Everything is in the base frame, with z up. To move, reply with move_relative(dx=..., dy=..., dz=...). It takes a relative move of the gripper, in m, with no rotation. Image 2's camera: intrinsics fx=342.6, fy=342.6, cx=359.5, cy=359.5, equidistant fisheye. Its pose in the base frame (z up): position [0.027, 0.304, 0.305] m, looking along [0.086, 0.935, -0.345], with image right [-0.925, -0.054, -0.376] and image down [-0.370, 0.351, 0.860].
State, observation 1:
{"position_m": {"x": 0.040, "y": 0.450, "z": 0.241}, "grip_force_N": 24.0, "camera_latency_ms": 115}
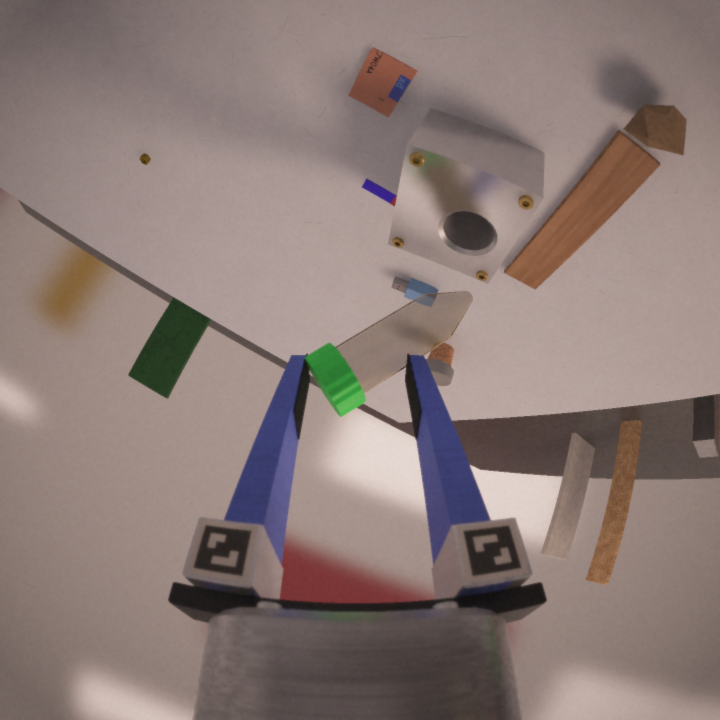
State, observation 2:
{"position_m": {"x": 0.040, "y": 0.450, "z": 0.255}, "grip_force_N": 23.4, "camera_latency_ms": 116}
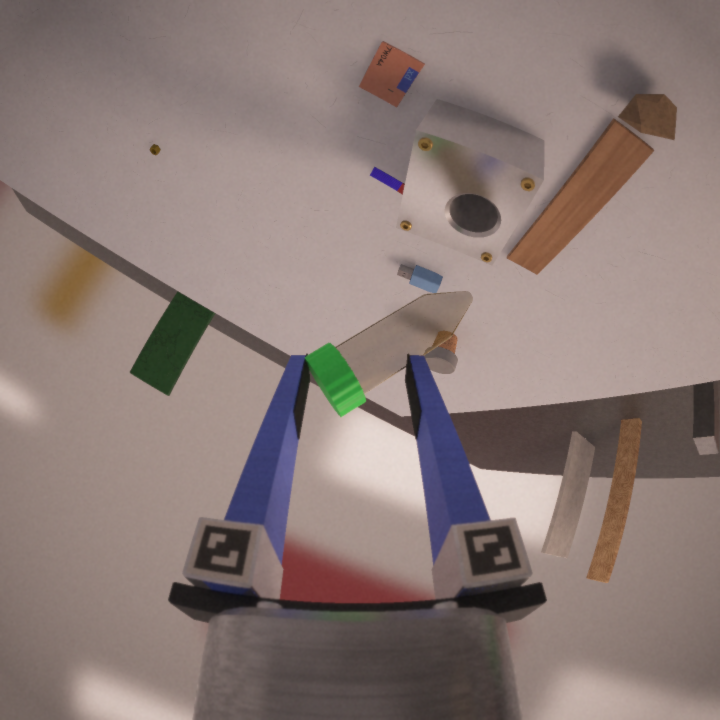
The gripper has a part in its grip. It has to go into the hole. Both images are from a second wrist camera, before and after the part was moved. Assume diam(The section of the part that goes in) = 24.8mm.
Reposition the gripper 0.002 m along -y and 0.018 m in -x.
move_relative(dx=-0.018, dy=-0.002, dz=0.000)
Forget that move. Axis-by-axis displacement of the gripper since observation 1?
{"x": 0.000, "y": 0.000, "z": 0.014}
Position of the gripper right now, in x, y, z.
{"x": 0.040, "y": 0.450, "z": 0.255}
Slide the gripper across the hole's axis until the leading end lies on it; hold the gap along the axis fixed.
move_relative(dx=0.013, dy=-0.024, dz=0.000)
